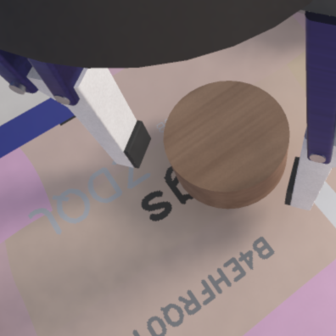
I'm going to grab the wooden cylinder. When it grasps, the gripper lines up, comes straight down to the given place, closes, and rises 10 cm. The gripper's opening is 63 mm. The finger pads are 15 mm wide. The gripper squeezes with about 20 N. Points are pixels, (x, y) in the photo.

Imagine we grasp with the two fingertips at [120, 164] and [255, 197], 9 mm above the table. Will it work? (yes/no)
no
